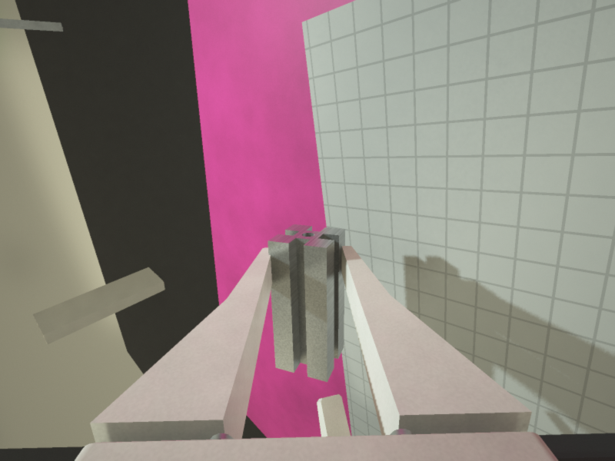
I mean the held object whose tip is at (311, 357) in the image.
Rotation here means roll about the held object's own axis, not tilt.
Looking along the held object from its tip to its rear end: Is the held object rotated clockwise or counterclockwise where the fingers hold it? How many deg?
23.0° counterclockwise

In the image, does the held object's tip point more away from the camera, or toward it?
away
